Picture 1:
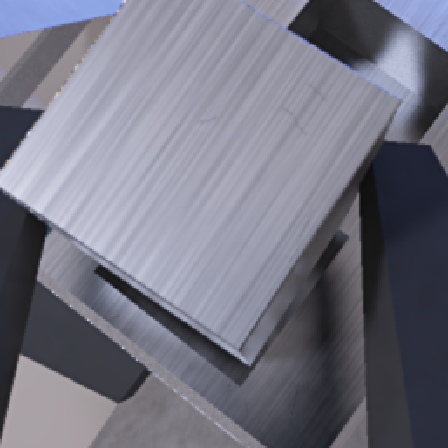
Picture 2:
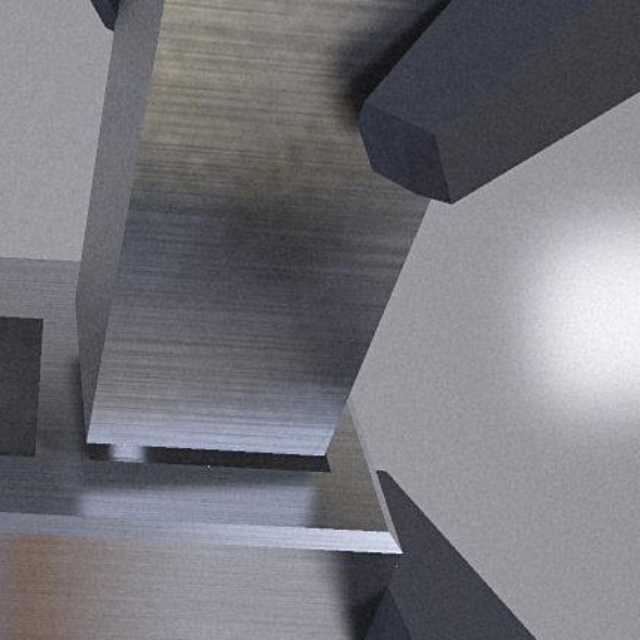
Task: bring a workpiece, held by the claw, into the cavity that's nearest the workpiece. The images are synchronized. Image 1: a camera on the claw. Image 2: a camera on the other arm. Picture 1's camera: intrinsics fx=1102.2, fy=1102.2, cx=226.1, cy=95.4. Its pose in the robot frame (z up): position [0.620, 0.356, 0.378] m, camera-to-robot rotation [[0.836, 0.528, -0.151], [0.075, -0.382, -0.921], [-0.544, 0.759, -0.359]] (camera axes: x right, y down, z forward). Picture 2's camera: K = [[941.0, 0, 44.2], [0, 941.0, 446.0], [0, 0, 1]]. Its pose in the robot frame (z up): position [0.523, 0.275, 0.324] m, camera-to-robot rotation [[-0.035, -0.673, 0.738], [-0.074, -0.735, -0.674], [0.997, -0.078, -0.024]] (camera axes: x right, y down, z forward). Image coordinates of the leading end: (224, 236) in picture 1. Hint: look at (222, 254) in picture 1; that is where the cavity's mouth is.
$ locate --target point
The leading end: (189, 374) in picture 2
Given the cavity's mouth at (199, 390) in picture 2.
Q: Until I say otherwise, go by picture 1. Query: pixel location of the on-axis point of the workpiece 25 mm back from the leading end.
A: (216, 208)

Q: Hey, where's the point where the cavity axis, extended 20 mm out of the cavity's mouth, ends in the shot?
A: (223, 228)

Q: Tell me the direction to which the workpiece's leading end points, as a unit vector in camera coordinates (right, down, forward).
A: [0.03, 0.26, 0.97]

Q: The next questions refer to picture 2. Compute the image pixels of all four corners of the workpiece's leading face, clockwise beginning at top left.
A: (74, 303), (274, 316), (323, 456), (86, 443)

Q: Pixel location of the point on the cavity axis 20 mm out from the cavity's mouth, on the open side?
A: (229, 237)

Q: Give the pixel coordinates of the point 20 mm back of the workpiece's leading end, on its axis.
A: (230, 216)

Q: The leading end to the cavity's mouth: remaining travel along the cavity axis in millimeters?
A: 3 mm

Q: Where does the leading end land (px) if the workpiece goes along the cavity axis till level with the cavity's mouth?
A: (185, 394)

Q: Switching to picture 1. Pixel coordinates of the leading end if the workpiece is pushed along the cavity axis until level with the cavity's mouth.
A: (223, 240)

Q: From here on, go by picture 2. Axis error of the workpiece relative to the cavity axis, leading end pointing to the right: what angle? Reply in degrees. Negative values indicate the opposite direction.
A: -3.4

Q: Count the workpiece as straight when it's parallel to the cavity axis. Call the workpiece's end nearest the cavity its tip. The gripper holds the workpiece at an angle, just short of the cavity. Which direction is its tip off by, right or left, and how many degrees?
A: Left, 3.4 degrees

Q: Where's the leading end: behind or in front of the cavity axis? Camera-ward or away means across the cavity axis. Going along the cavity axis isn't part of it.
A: In front

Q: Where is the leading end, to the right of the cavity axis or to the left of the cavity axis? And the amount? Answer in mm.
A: 1 mm left

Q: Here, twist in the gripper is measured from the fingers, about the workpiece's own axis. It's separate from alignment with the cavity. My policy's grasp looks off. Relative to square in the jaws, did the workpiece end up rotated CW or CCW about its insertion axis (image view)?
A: CW

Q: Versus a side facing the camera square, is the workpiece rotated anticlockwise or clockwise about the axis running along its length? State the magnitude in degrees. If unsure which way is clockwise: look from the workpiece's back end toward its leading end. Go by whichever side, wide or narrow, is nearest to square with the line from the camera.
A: 16.8° anticlockwise

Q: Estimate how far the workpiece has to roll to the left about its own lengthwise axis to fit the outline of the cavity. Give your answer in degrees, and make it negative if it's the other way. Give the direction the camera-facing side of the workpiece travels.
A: +3.4

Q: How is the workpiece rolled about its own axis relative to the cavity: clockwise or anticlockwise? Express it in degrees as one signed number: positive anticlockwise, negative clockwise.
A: +3.4
